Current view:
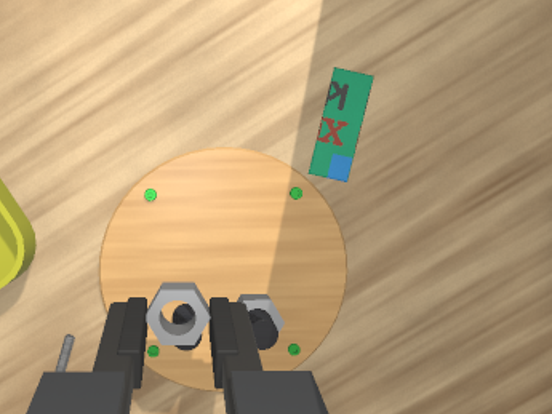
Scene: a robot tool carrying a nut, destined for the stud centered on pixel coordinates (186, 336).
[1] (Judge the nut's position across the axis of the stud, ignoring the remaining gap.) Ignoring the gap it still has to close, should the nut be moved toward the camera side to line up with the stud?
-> No
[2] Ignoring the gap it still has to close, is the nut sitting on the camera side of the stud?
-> Yes
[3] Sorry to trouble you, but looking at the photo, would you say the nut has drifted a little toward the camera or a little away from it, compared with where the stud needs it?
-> toward
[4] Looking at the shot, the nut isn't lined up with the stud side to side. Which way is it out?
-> Left
